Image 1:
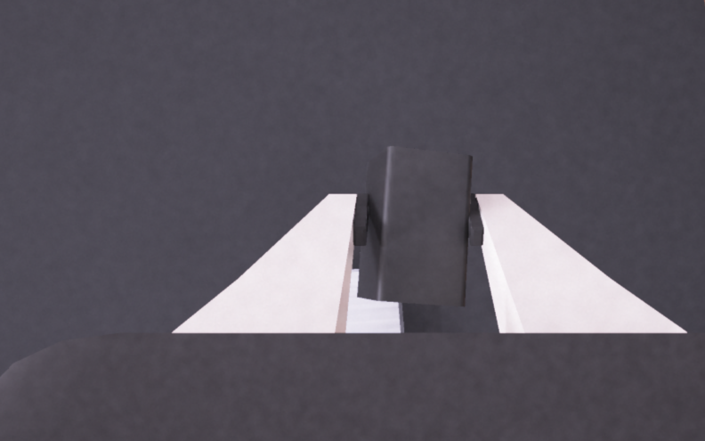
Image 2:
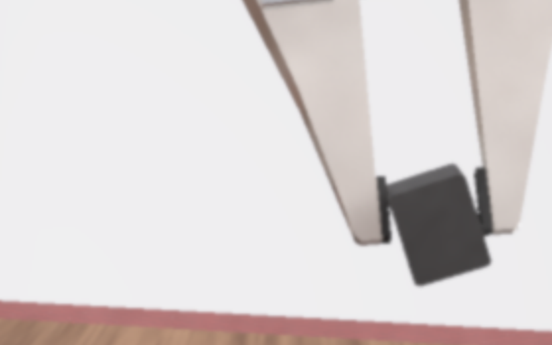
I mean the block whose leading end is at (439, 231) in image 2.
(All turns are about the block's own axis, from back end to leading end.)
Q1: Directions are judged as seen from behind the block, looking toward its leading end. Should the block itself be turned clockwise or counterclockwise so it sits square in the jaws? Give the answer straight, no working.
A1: counterclockwise
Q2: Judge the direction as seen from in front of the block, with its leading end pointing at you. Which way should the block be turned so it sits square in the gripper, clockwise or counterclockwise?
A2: clockwise
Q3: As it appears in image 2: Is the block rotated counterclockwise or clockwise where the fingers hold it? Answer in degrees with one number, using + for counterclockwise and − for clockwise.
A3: 13.9
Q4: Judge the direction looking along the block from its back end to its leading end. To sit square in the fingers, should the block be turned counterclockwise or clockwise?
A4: counterclockwise
